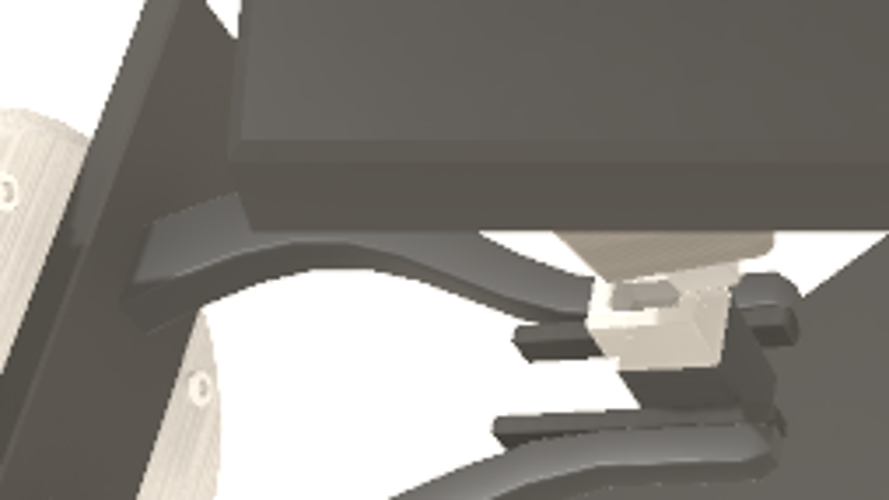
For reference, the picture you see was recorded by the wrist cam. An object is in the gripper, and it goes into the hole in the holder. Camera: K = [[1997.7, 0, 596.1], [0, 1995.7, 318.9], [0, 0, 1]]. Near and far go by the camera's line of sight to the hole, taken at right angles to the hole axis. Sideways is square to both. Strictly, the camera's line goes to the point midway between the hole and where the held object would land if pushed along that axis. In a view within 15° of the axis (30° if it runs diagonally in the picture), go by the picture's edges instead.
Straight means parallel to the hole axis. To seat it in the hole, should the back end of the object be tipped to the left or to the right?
right
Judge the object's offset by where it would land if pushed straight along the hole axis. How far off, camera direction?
4.5 mm too close to the camera.
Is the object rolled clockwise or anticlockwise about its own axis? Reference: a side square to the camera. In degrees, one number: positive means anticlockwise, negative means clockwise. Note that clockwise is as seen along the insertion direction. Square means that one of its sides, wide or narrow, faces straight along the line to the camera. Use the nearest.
-35
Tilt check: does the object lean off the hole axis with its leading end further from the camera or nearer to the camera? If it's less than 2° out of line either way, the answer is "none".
further
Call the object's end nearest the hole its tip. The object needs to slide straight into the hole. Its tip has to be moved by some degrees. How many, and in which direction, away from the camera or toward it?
10 degrees, toward the camera.
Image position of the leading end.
(709, 270)
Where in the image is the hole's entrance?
(645, 287)
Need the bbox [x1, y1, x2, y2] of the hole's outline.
[607, 263, 684, 310]
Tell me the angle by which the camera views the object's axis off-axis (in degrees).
31°
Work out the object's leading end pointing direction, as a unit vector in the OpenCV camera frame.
[0.38, 0.37, 0.85]
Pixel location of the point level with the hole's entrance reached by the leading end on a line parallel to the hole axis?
(718, 286)
